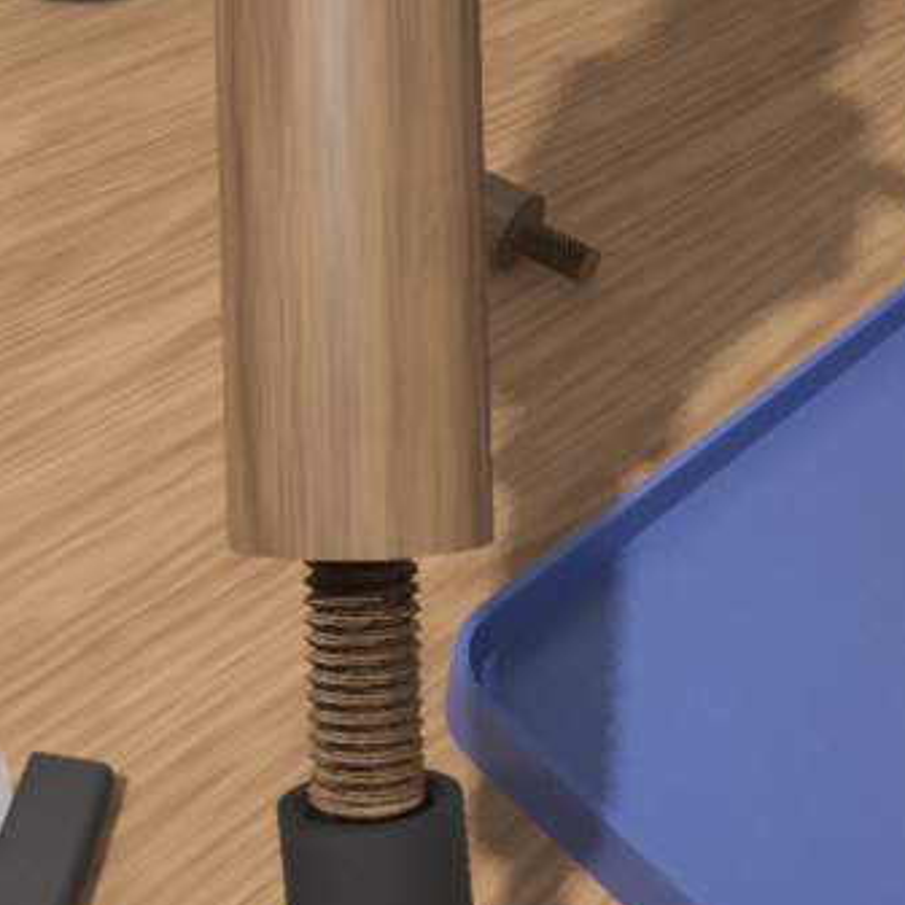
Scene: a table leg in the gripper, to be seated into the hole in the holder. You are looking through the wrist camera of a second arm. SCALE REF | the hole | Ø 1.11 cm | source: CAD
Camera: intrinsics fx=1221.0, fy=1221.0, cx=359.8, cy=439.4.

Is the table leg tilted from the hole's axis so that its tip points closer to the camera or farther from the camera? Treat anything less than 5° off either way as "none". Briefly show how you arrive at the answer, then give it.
If it were straight, the table leg would be seen about 71° from end-on
It's seen about 71° from end-on
Its tail end leans 71 - 71 = 0°
=> none
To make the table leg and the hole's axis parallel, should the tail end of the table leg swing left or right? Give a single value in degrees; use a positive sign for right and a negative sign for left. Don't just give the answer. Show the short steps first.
Tip at (367, 798)
50 mm back along its center line: (352, 194)
If it were straight, that would be at (309, 195)
The difference has a component of 42.8 px right
At about 12.29 px/mm, that's 42.8 / 12.29 = 3.5 mm
Its tail end leans asin(3.5 / 50) = 4° that way, so its tip points left
=> -4
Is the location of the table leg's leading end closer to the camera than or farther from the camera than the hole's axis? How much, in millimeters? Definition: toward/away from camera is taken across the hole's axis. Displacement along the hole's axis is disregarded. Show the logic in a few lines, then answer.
Tip at (367, 798), hole at (369, 797)
Gap along the axis ≈ 0.5 mm
Pushed straight in, it lands at (367, 804)
Its miss has a component of 6.6 px closer to the camera
Scale that way ≈ 4.14 px/mm
Offset = 6.6 / 4.14 = 1.6 mm
=> 1.6 mm closer
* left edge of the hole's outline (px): (304, 803)
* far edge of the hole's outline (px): (367, 775)
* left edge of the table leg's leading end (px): (309, 800)
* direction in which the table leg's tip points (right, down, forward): [0.03, 1.00, 0.04]
